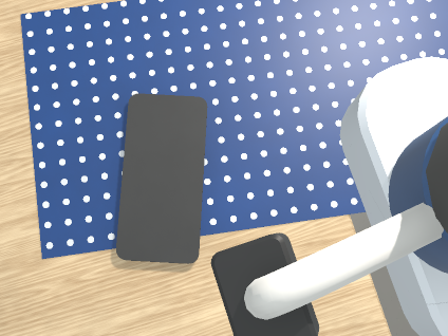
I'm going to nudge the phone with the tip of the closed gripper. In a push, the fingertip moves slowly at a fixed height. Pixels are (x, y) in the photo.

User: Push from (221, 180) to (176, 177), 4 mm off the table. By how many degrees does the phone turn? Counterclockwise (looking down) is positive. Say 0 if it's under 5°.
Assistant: 0
